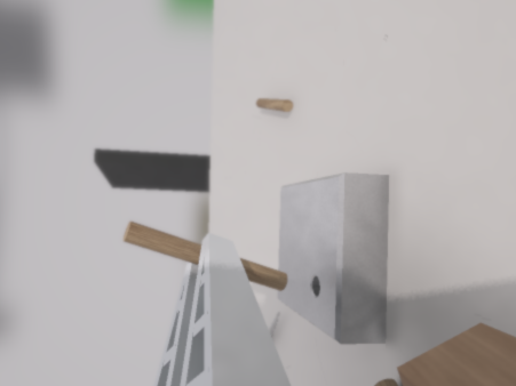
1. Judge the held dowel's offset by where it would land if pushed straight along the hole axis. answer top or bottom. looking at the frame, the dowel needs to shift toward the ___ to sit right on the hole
bottom
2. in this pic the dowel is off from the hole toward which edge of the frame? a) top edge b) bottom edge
a
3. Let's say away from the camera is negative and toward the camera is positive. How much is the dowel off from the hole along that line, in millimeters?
-2.7 mm
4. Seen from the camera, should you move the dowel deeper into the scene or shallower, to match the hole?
Shallower
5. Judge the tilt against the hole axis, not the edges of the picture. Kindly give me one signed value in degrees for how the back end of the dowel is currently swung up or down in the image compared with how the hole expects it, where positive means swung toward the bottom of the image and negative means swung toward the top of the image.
-14.8°
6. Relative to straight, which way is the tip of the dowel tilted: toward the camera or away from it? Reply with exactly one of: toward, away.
away
